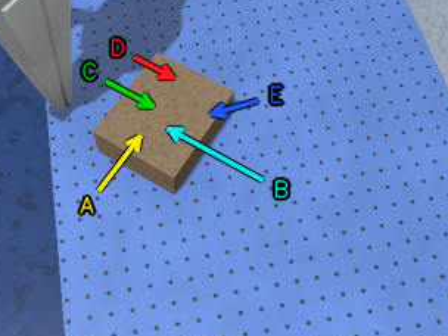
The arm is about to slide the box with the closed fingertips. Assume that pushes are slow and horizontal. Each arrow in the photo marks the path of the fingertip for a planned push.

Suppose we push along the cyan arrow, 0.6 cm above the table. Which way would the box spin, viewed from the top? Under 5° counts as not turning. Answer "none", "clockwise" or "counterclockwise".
none
